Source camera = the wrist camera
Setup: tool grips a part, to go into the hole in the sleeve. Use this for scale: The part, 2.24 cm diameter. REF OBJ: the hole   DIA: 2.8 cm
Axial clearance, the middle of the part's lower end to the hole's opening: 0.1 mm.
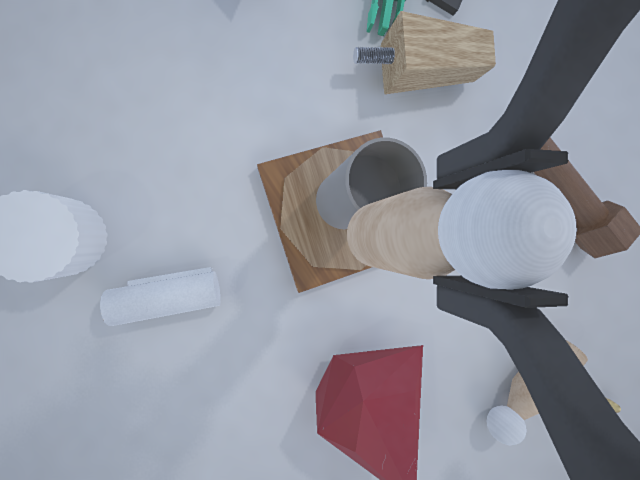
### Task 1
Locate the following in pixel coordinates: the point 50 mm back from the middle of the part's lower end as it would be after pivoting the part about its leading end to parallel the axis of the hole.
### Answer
[465, 231]
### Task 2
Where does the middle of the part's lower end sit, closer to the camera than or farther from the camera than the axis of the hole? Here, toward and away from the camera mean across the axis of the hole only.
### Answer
closer
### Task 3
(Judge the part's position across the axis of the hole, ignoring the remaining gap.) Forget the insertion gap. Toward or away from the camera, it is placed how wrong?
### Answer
Too much toward the camera
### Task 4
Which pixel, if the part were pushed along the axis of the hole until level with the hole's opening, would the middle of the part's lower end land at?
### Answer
[377, 235]
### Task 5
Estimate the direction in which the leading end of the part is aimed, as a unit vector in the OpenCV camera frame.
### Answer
[-0.18, 0.00, 0.98]
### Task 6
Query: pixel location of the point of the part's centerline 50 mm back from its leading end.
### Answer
[465, 231]
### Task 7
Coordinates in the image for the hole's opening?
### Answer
[387, 180]
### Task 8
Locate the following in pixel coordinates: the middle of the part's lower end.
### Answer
[377, 235]
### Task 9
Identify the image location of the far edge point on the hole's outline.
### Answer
[422, 171]
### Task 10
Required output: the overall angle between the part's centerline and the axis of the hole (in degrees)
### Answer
0°
